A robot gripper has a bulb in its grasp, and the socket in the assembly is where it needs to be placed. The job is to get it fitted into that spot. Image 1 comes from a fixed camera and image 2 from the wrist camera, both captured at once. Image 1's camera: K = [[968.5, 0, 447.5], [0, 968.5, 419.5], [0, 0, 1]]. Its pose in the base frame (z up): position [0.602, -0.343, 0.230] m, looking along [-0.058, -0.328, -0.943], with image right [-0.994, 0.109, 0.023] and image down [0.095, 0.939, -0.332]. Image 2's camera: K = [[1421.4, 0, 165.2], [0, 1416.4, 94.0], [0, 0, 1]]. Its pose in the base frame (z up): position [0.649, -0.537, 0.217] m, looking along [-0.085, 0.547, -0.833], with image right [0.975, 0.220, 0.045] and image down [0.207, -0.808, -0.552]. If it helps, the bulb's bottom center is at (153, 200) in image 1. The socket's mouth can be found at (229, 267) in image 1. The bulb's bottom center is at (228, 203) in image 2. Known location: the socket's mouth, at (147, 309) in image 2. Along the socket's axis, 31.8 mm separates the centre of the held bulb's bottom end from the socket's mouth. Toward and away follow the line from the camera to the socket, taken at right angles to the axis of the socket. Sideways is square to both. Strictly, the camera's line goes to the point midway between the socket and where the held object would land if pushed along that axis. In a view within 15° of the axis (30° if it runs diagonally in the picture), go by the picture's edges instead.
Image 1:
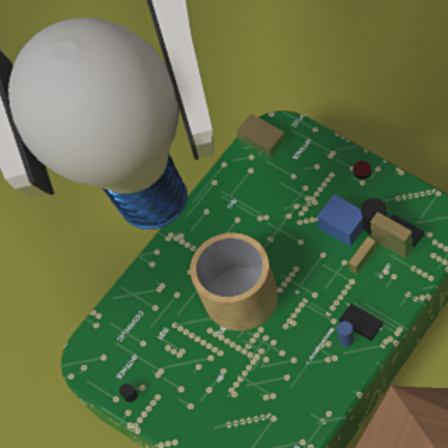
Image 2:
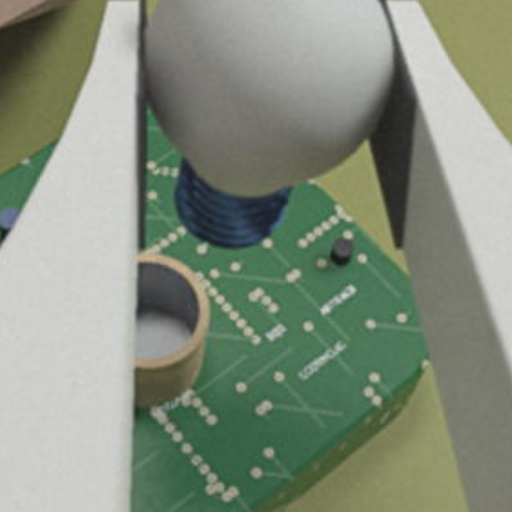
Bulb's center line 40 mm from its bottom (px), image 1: (72, 64)
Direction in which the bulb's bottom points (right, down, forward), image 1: [0.02, 0.31, 0.95]
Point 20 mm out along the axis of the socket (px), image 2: (152, 243)
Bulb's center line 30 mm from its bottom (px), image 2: (266, 63)
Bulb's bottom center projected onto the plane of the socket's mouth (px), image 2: (210, 312)
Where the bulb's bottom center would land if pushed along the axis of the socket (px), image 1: (190, 277)

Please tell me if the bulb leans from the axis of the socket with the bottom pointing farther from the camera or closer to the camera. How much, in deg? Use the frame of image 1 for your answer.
0 degrees

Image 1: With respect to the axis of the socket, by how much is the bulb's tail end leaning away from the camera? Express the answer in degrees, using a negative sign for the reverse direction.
0

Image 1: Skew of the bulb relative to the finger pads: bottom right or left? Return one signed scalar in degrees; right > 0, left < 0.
6

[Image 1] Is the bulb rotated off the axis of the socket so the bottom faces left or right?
Right

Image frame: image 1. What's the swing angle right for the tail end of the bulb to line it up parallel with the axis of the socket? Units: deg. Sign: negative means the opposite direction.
3

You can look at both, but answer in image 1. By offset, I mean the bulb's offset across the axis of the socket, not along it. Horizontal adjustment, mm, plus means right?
9 mm

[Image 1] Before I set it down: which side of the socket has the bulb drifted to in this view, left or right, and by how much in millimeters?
Left, 9 millimeters

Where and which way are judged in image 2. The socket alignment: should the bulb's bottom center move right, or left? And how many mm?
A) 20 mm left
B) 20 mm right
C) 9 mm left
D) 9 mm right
C

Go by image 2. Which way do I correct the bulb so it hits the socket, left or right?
left
